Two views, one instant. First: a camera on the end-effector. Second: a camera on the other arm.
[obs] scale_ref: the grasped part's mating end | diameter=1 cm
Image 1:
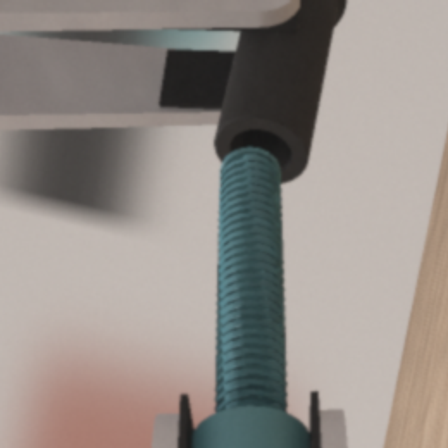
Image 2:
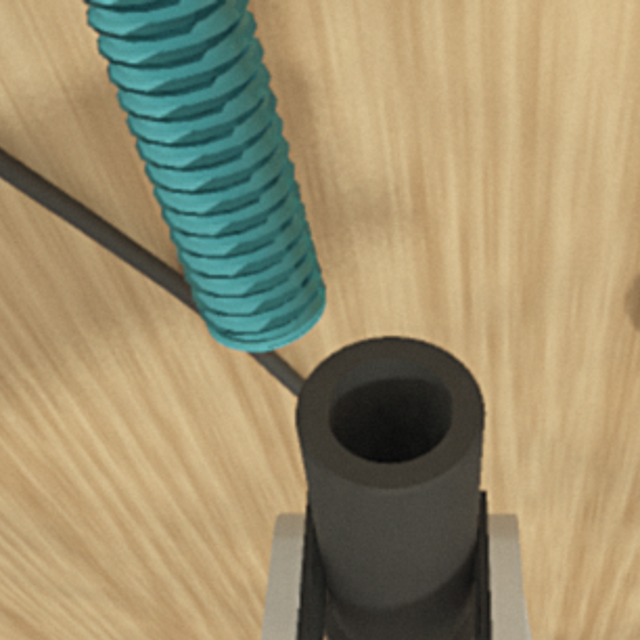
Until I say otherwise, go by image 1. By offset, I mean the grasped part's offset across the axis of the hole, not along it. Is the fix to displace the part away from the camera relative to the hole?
Yes

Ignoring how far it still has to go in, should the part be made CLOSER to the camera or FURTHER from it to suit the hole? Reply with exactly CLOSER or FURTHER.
FURTHER

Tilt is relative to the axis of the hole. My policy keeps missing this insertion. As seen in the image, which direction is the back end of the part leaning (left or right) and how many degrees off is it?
Right, 9 degrees

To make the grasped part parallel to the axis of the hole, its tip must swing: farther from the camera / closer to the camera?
closer

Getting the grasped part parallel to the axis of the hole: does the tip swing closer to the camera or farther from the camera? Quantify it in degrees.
closer, 10°
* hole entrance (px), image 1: (261, 153)
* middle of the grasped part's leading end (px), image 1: (250, 171)
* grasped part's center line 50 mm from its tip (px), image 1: (251, 433)
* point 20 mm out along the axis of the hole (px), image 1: (240, 247)
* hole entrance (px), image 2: (390, 410)
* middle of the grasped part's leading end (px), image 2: (267, 311)
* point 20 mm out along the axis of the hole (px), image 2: (380, 245)
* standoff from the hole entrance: 12.1 mm
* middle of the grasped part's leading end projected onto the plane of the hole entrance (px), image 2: (285, 403)
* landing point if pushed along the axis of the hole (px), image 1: (262, 113)

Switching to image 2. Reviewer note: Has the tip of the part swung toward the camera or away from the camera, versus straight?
The tip has swung 12° toward the camera.

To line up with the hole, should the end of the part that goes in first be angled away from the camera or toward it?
away
